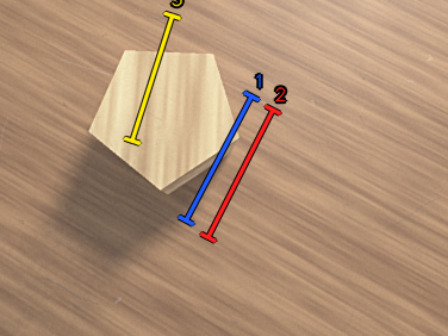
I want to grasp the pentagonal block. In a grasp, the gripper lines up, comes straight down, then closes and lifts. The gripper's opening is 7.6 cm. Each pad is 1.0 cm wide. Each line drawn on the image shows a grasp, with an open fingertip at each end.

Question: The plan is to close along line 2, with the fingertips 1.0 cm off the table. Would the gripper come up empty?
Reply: Yes.
